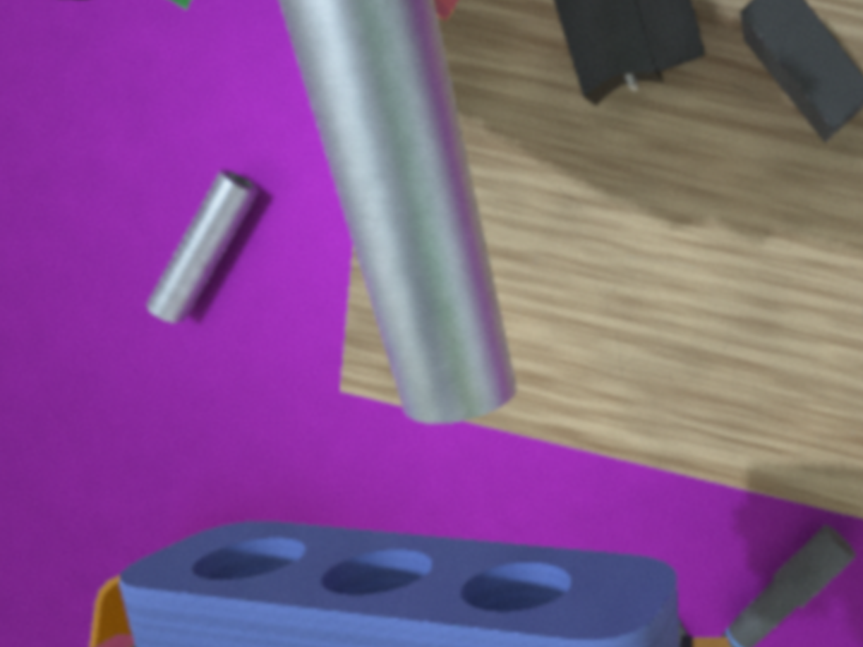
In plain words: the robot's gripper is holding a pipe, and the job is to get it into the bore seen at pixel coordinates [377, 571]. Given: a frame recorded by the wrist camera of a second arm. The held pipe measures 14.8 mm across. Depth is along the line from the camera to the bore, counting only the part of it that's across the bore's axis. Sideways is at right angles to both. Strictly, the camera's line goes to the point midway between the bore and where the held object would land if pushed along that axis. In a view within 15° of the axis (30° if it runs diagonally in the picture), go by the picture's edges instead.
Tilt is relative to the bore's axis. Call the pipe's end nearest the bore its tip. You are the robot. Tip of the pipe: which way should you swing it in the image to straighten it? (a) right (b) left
b
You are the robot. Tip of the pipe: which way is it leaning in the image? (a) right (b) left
a
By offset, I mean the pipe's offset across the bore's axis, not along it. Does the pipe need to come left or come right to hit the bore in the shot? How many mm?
Left, 13.6 mm
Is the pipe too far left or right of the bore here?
right
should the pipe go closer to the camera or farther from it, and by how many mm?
farther from the camera, 8.2 mm
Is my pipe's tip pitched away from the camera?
Yes.
